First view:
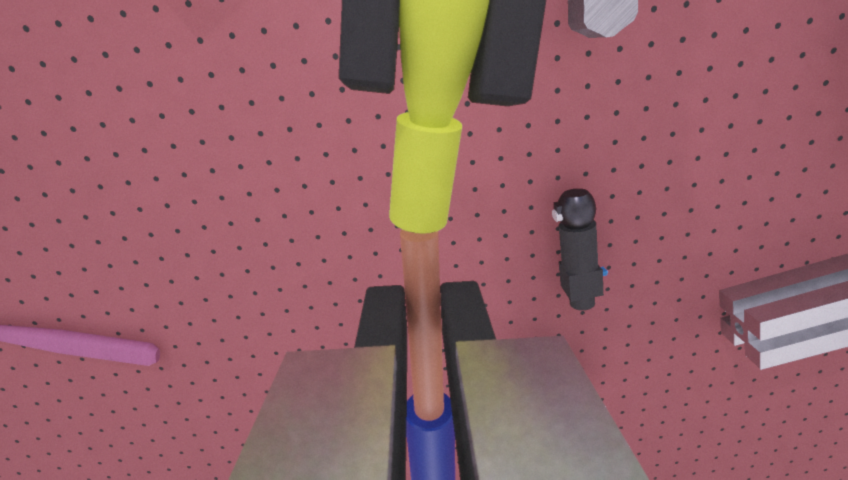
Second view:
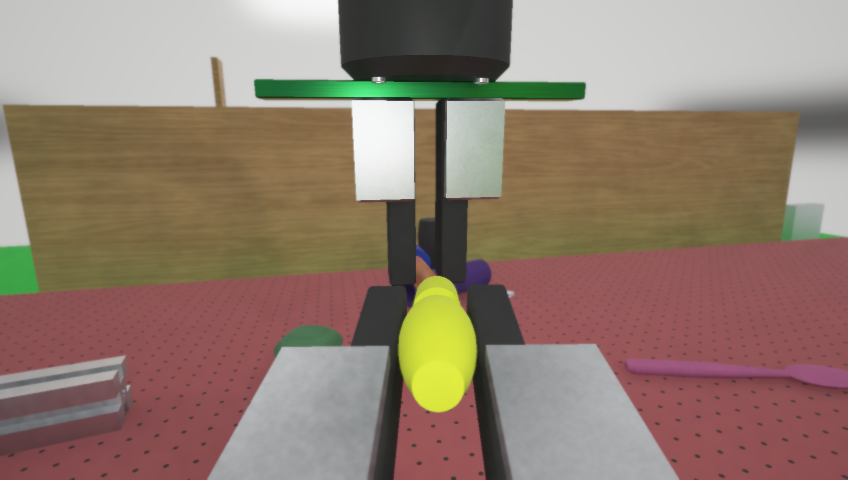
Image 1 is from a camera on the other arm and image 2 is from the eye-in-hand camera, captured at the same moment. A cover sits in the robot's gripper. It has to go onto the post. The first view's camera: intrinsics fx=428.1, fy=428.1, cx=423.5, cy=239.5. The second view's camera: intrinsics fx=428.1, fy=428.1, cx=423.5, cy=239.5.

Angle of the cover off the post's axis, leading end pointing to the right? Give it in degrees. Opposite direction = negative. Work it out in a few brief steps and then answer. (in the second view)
Leading end at (436, 296)
50 mm back along its center line: (437, 337)
If it were straight, that would be at (471, 346)
The difference has a component of 33.4 px to the left
At about 4.37 px/mm, that's 33.4 / 4.37 = 7.6 mm
Its back end leans asin(7.6 / 50) = 9° that way, so its leading end points to the right
Final answer: 9
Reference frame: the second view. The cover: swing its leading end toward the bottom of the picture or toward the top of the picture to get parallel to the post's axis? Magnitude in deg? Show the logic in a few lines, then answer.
Leading end at (436, 296)
50 mm back along its center line: (437, 337)
If it were straight, that would be at (471, 346)
The difference has a component of 9.8 px toward the top of the picture
At about 4.31 px/mm, that's 9.8 / 4.31 = 2.3 mm
Its back end leans asin(2.3 / 50) = 3° that way, so its leading end points toward the bottom of the picture
Final answer: 3° up
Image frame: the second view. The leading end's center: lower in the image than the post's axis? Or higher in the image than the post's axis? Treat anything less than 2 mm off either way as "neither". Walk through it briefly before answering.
Leading end at (436, 296), post at (434, 294)
Gap along the axis ≈ 3.9 mm
Pushed straight on, it lands at (434, 293)
Its miss has a component of 0.7 px toward the top of the picture
Scale that way ≈ 2.8 px/mm
Offset = 0.7 / 2.8 = 0.2 mm
Final answer: neither
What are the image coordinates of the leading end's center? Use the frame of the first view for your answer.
(418, 218)
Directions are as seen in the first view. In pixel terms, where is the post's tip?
(419, 232)
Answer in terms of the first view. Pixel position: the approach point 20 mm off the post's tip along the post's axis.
(414, 154)
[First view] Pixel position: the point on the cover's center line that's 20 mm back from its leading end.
(427, 139)
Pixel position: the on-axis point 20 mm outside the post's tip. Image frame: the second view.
(444, 309)
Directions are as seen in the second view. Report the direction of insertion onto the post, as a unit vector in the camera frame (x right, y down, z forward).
[-0.13, -0.10, 0.99]
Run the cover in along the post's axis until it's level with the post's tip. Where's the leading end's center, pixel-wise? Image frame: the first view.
(418, 232)
